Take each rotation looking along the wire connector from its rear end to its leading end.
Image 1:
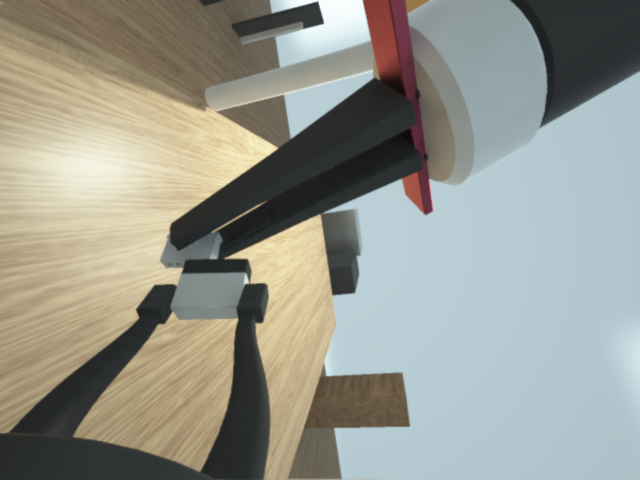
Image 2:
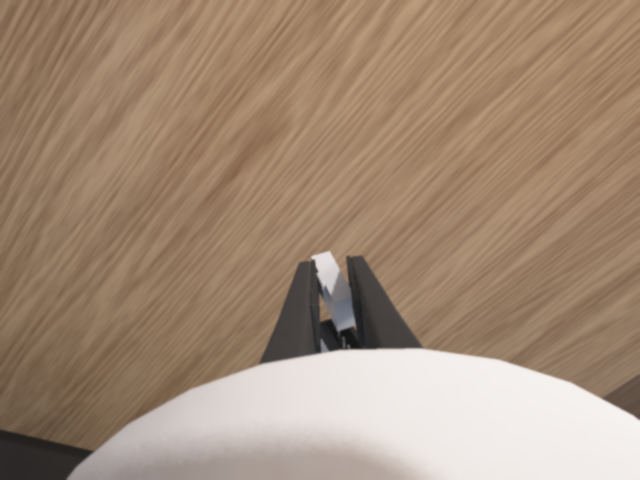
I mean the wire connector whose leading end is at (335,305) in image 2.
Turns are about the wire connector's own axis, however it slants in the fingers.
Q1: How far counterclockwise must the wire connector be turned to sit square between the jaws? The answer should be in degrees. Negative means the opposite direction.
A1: -15.5

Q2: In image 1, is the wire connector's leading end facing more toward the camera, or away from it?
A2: toward
